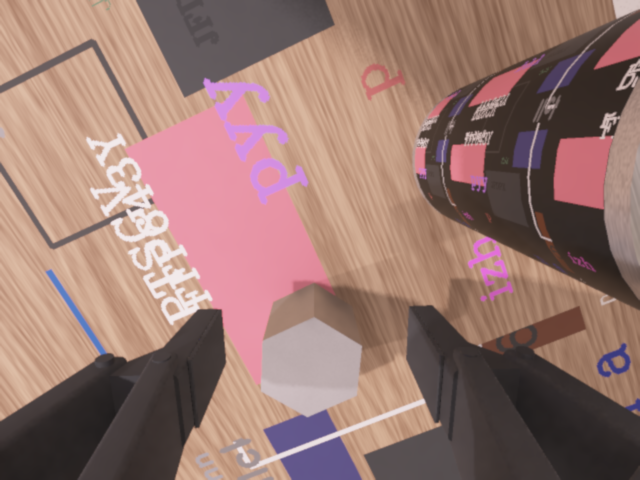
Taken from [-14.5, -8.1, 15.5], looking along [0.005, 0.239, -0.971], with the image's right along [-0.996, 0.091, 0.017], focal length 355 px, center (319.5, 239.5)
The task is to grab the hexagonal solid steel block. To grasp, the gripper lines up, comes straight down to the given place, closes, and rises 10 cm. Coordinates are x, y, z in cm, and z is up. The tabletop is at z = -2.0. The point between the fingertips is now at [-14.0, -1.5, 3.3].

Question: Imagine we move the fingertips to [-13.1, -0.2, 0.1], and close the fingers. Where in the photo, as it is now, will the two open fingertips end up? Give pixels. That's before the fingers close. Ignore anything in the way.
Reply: [228, 328] and [373, 326]

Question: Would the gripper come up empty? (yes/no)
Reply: no

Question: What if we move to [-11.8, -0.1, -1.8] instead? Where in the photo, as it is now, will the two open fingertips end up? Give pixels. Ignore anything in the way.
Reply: [212, 315] and [343, 313]

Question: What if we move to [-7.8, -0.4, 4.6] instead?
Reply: [45, 400] and [243, 396]

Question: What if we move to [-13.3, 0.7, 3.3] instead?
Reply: [217, 388] and [392, 384]

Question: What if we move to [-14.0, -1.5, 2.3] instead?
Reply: [230, 323] and [400, 320]

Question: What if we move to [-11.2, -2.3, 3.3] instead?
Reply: [146, 323] and [332, 320]

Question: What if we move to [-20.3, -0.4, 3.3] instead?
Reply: [392, 348] and [571, 345]

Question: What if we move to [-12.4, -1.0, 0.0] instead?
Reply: [211, 312] and [357, 310]

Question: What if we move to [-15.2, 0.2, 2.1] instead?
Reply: [267, 355] and [430, 352]
